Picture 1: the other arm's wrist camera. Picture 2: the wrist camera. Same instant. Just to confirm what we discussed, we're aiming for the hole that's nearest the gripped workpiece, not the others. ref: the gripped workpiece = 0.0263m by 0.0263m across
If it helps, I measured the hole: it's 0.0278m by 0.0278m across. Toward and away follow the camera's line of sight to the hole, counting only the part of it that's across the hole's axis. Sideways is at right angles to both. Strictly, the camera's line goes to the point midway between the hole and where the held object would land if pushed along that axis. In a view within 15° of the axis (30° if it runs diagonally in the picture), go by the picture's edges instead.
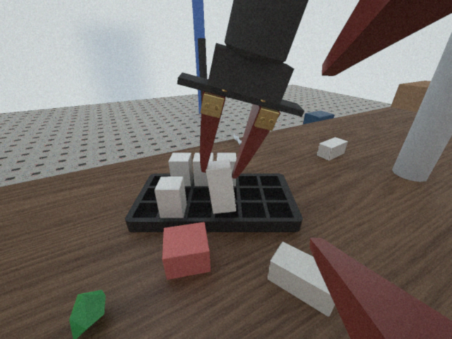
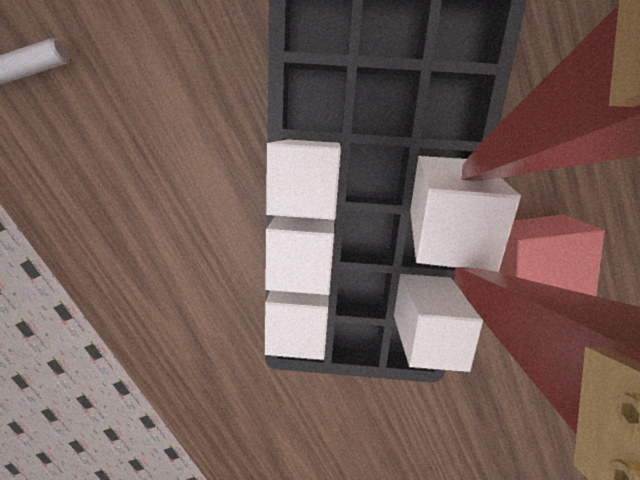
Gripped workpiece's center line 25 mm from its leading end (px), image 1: (221, 188)
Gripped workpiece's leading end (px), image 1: (224, 206)
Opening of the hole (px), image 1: (226, 209)
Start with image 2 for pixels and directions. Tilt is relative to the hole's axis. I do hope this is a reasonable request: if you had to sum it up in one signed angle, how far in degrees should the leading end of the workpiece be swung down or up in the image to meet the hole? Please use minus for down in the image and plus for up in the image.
-10°
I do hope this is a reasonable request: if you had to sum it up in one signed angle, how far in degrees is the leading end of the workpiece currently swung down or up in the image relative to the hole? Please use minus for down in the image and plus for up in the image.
+10°
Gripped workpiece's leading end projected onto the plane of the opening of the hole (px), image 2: (440, 184)
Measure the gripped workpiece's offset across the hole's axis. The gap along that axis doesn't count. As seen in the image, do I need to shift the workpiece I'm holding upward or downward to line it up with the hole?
upward
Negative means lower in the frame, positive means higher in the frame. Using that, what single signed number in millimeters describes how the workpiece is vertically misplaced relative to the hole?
-3 mm
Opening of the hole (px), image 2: (444, 179)
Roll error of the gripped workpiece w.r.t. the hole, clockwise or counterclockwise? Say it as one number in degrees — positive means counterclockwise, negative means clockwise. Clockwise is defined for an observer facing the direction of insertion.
+1
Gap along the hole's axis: 4 mm
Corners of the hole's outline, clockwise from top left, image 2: (419, 147), (480, 151), (467, 210), (410, 206)
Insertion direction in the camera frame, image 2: [0.05, -0.31, 0.95]
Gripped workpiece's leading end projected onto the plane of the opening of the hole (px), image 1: (224, 209)
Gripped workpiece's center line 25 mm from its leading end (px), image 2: (451, 202)
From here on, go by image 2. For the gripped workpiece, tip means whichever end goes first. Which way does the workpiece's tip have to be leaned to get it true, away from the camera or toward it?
Toward
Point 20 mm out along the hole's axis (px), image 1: (226, 196)
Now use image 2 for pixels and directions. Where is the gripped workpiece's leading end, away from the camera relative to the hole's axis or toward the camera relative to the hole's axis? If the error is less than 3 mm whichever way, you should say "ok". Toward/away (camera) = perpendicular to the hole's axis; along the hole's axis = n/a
ok
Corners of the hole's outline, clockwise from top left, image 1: (215, 202), (237, 202), (238, 217), (214, 217)
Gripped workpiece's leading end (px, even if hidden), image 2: (443, 186)
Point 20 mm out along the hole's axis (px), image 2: (459, 186)
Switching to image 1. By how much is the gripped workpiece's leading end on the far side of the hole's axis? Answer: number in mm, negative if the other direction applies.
+1
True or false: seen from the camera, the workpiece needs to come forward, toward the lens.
True
